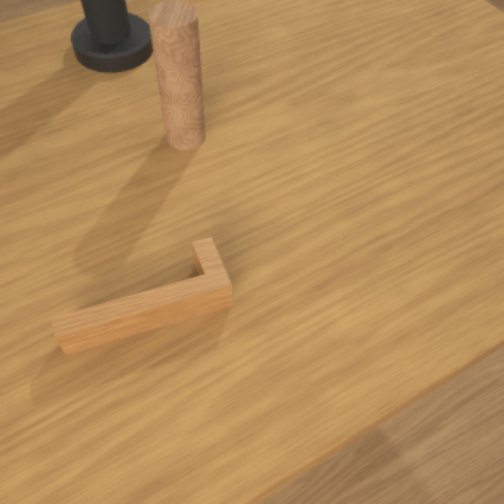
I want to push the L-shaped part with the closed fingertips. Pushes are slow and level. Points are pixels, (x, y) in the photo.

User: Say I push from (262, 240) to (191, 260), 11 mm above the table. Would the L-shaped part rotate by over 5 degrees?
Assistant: Yes.
